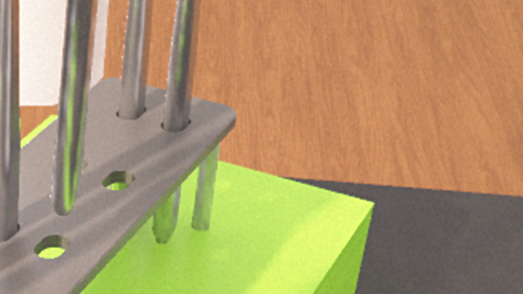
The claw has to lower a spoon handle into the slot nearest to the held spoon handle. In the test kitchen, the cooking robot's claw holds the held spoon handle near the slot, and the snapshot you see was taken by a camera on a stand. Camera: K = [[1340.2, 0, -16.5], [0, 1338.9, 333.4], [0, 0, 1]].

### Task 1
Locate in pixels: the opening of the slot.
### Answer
(51, 246)
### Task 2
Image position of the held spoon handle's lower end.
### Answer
(64, 209)
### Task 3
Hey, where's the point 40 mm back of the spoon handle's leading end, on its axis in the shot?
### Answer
(79, 37)
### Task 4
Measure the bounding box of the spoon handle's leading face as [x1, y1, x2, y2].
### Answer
[55, 203, 72, 215]
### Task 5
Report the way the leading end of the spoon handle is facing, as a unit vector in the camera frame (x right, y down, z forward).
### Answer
[-0.04, 0.79, 0.61]
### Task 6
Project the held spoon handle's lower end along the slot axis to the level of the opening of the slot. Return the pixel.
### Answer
(61, 249)
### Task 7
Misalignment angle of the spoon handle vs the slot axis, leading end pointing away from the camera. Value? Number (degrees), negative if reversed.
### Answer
1
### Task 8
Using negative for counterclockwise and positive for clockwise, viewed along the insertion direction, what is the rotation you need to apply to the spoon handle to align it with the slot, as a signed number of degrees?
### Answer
+10°
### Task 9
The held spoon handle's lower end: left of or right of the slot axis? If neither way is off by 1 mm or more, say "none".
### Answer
Right
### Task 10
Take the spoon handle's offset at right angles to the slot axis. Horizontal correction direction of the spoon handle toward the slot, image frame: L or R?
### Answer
L
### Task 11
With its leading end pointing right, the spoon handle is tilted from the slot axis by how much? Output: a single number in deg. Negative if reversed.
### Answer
-2
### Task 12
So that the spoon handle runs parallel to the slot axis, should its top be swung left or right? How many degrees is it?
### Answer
Left, 2°
